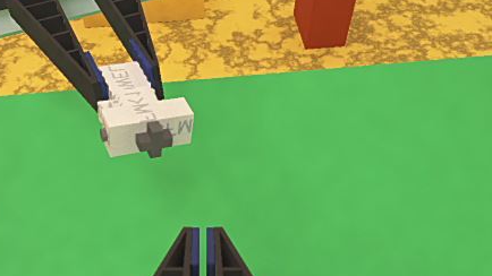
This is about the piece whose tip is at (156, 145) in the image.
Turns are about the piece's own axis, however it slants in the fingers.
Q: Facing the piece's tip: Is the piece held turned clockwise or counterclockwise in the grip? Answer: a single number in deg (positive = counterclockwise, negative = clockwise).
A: -10
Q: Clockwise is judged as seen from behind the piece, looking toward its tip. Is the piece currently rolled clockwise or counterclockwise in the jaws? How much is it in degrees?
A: Counterclockwise, 10°
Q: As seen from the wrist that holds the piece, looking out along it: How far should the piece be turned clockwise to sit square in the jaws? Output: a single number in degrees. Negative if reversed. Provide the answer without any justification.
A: 10
